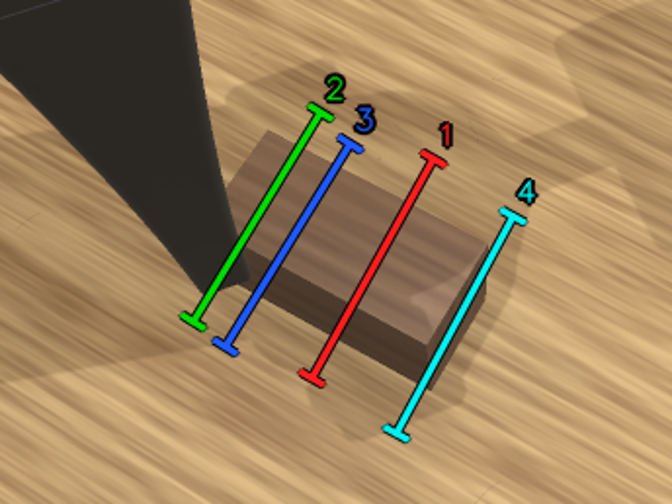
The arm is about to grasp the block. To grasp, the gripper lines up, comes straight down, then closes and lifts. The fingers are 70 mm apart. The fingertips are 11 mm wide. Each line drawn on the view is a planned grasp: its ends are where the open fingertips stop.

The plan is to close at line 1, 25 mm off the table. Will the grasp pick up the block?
Yes
